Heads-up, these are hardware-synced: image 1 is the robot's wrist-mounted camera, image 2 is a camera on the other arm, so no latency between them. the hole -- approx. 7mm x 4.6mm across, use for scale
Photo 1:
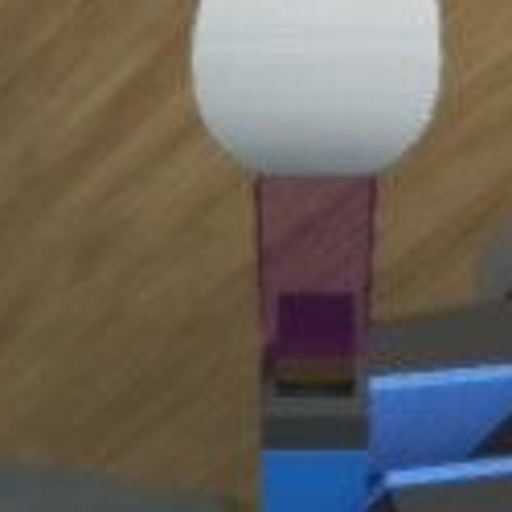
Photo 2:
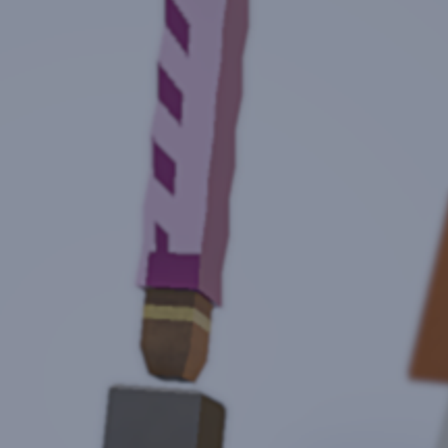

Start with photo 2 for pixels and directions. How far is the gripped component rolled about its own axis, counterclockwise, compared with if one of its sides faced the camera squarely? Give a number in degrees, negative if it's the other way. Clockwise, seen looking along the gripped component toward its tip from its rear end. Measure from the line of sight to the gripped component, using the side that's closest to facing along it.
-14.5

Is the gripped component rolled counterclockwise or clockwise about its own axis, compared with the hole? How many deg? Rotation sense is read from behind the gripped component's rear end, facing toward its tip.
0.0°

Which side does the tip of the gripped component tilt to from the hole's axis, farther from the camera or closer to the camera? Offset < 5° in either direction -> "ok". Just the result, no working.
ok

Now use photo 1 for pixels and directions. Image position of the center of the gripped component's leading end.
(315, 369)

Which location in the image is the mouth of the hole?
(315, 375)

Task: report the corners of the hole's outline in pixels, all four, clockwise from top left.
(276, 353), (353, 352), (354, 398), (275, 398)

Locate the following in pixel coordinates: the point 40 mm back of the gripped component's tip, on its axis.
(315, 94)

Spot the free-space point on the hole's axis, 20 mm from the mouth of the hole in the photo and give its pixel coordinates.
(315, 255)

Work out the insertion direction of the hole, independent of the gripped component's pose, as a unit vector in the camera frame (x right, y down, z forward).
[0.00, 0.51, 0.86]

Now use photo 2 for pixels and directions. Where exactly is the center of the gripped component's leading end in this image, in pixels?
(171, 379)

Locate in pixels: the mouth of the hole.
(170, 393)

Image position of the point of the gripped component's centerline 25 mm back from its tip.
(201, 76)

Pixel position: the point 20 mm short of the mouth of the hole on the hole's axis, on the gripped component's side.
(193, 149)

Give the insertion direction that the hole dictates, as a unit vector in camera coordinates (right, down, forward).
[-0.10, 0.99, -0.10]

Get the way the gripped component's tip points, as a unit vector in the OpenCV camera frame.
[-0.10, 0.99, -0.10]

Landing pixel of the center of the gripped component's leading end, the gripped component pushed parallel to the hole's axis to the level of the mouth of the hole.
(170, 393)

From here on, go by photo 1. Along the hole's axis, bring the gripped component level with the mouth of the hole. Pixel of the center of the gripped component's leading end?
(315, 375)

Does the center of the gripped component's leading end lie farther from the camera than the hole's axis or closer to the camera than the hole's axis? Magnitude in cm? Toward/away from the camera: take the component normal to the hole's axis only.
0.00 cm
